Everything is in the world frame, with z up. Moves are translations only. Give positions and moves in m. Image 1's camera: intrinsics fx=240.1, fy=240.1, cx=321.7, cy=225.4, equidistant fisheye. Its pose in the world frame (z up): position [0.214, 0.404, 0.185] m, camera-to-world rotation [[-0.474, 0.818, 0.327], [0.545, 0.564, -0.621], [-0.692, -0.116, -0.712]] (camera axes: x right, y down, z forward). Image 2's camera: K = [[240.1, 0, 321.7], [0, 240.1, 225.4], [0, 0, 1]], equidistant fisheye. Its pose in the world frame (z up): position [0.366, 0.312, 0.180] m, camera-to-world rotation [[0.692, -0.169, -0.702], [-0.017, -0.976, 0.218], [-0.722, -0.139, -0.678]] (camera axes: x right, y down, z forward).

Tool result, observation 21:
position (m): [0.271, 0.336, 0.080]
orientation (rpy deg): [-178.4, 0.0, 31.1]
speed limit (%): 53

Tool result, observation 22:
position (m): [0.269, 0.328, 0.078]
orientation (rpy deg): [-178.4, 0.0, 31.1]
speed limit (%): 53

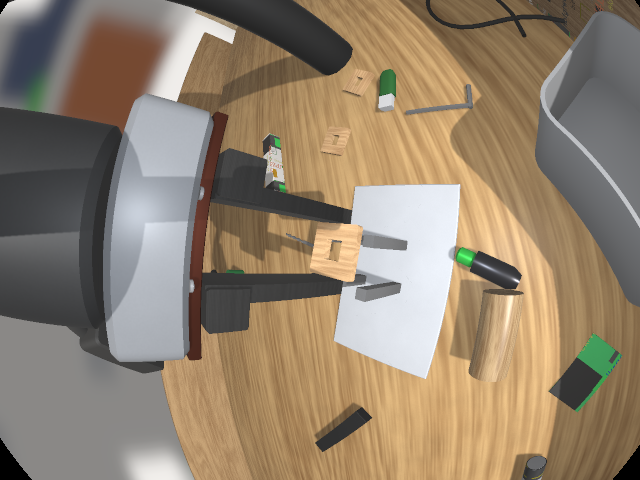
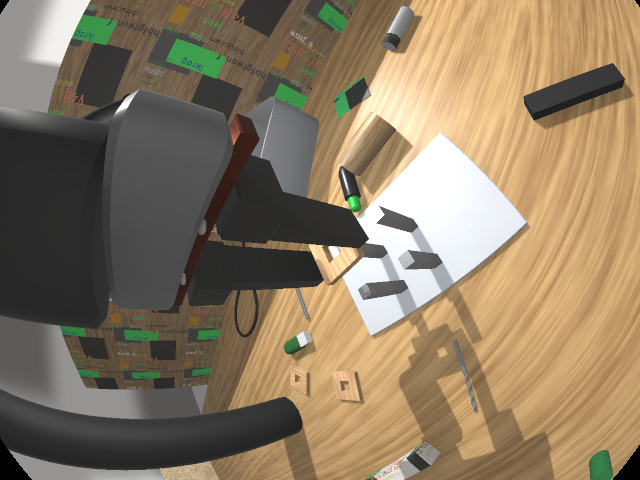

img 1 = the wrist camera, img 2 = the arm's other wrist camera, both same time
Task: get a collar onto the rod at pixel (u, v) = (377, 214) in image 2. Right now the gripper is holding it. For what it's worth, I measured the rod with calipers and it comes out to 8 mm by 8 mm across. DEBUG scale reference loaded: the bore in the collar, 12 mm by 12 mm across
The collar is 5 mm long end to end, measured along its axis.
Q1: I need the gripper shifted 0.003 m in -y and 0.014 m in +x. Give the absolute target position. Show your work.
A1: Now at [0.269, 0.328, 0.078]
Move by [0.014, -0.003, 0.000]
x: 0.269 + 0.014 = 0.283
y: 0.328 - 0.003 = 0.325
z: 0.078 + 0.000 = 0.078
Answer: [0.283, 0.325, 0.078]

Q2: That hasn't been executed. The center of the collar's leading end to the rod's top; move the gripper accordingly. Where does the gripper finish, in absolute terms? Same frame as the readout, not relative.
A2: [0.287, 0.349, 0.060]

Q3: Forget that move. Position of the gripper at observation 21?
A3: [0.271, 0.336, 0.080]

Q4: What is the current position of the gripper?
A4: [0.269, 0.328, 0.078]
